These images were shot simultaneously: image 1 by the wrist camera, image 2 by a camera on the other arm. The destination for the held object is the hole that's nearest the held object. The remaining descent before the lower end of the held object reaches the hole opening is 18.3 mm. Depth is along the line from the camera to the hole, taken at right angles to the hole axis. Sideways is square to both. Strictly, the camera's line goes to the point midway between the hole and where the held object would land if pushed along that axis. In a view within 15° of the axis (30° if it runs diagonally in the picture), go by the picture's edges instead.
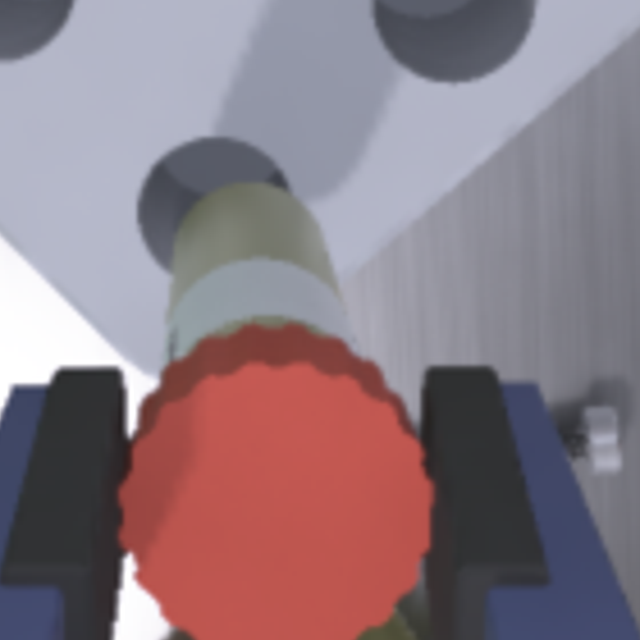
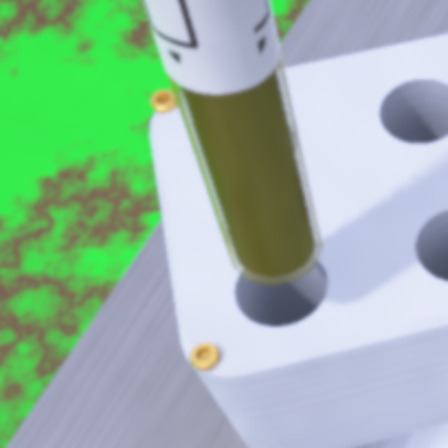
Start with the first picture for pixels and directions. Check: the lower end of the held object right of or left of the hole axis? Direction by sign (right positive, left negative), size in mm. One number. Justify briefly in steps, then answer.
Tip at (249, 257), hole at (216, 214)
Gap along the axis ≈ 18.3 mm
Pushed straight in, it lands at (250, 218)
Its miss has a component of 34.2 px right
Scale that way ≈ 7.22 px/mm
Offset = 34.2 / 7.22 = 4.7 mm
Answer: 4.7

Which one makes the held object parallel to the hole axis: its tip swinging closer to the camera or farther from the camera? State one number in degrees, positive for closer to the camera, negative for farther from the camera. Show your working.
Tip at (249, 257)
50 mm back along its center line: (259, 345)
If it were straight, that would be at (248, 395)
The difference has a component of 49.1 px closer to the camera
At about 8.79 px/mm, that's 49.1 / 8.79 = 5.6 mm
Its tail end leans asin(5.6 / 50) = 6° that way, so its tip points farther from the camera
Answer: 6

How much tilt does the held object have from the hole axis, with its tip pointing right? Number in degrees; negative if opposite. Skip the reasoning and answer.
-1

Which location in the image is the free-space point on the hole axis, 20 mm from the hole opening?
(213, 256)

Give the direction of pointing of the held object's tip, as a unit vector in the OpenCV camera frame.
[-0.03, -0.26, 0.96]

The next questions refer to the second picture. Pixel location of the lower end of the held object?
(276, 251)

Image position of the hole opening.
(281, 287)

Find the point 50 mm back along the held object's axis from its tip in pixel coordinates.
(226, 70)

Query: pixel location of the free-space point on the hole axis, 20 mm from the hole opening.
(257, 236)

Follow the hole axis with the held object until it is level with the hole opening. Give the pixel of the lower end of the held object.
(297, 296)
